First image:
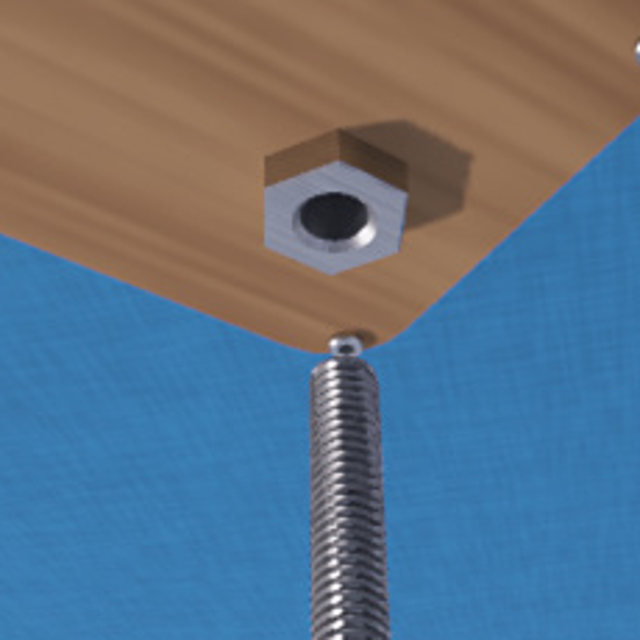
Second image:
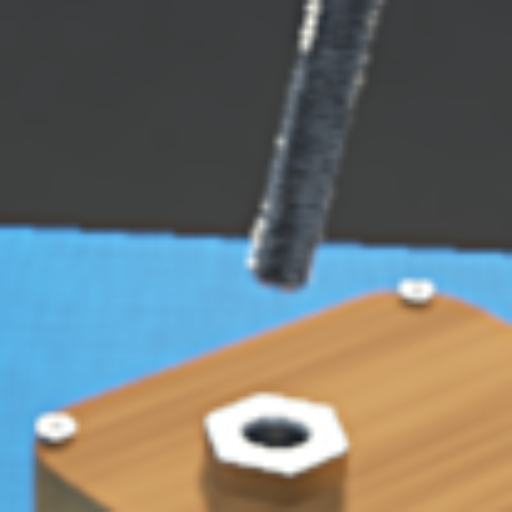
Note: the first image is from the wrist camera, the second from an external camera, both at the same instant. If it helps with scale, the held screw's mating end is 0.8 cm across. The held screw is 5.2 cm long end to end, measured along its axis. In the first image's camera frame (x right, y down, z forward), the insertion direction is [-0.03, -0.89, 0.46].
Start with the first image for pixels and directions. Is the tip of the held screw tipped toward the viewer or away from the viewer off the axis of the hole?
away
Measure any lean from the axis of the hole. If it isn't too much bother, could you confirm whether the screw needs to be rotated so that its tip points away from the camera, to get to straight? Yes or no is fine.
No
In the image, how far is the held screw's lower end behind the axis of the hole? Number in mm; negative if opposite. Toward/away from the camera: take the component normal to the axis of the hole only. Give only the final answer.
0.6
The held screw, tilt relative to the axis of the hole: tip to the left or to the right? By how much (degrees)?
0°
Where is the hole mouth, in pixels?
(334, 223)
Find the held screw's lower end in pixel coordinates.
(344, 379)
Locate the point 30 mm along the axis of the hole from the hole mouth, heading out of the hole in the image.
(337, 430)
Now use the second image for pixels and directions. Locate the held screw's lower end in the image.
(278, 277)
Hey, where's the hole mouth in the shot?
(276, 432)
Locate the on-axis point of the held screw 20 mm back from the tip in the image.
(312, 136)
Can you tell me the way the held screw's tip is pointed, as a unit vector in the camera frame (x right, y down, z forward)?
[-0.20, 0.85, 0.49]
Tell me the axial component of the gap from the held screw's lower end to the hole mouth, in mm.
22.7 mm
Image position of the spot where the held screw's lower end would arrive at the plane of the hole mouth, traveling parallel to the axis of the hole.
(270, 434)
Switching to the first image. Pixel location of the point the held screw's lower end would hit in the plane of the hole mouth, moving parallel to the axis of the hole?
(341, 226)
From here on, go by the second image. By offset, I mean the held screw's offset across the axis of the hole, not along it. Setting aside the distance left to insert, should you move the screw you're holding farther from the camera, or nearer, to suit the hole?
Farther
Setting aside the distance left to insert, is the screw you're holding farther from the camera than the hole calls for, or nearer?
Nearer
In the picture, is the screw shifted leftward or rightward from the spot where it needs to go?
It's shifted leftward.
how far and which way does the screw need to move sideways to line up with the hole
0.7 mm right
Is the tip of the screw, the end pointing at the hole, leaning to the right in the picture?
No
